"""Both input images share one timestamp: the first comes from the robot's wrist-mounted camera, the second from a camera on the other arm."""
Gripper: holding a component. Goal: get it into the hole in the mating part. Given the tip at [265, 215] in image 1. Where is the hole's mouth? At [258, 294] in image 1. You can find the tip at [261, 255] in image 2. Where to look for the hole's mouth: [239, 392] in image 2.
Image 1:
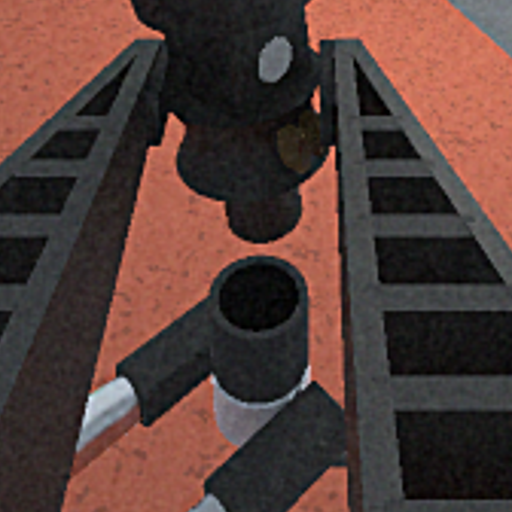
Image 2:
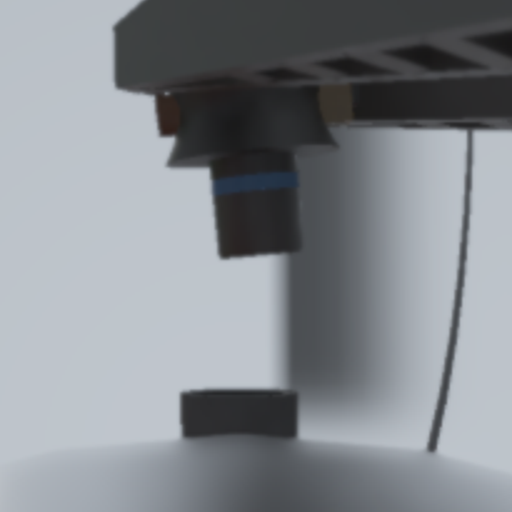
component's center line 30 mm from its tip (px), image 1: [238, 47]
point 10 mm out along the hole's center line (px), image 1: [257, 247]
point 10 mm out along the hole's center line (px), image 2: [239, 320]
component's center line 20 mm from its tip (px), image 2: [247, 103]
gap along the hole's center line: 0.0189 m
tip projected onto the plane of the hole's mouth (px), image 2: [261, 392]
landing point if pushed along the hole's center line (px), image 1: [267, 308]

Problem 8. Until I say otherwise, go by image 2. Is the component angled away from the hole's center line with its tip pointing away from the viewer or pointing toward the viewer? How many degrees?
away, 4°

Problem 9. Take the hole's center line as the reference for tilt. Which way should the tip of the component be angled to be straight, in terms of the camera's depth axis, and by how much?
Toward the camera, 4°

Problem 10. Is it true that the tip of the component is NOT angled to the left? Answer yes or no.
yes

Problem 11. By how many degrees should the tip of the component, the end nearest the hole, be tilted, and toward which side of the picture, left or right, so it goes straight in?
5° to the left

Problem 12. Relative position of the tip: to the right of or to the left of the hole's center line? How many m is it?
right, 0.0031 m
